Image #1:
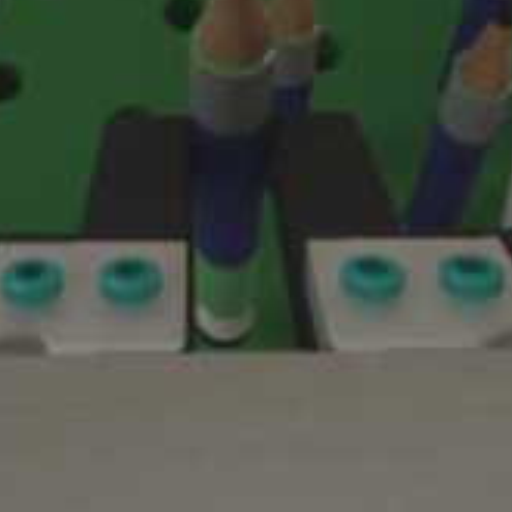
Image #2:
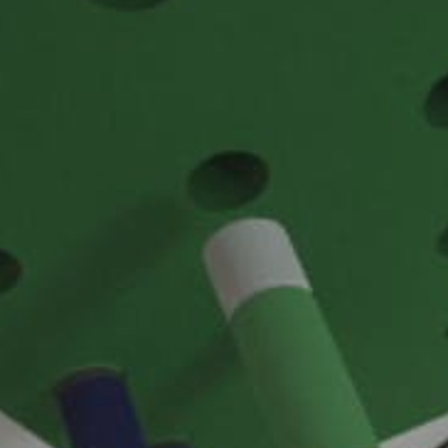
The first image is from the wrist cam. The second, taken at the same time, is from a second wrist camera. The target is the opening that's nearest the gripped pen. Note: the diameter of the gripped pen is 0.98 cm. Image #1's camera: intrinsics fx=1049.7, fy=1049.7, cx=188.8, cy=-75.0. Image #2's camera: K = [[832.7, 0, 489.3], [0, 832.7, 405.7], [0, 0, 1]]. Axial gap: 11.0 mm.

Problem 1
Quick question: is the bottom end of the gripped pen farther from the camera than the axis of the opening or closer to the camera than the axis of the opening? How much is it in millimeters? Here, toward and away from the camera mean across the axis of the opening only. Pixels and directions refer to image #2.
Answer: 3 mm closer
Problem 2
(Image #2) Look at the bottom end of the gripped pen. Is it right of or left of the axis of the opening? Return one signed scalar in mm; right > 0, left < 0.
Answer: -1
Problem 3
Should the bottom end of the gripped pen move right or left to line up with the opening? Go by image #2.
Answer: Right
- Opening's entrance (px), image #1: (224, 319)
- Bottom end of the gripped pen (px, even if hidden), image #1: (224, 314)
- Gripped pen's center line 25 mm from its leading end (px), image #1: (226, 255)
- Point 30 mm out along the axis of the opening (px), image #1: (226, 252)
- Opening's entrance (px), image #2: (228, 182)
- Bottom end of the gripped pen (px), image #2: (242, 240)
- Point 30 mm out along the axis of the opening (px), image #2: (313, 384)
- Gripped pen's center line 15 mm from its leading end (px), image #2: (286, 346)
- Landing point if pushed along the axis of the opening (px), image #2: (213, 170)
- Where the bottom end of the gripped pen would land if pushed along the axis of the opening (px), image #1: (224, 336)
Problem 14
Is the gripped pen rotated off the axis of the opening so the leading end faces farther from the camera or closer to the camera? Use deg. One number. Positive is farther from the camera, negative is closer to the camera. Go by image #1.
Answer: 0
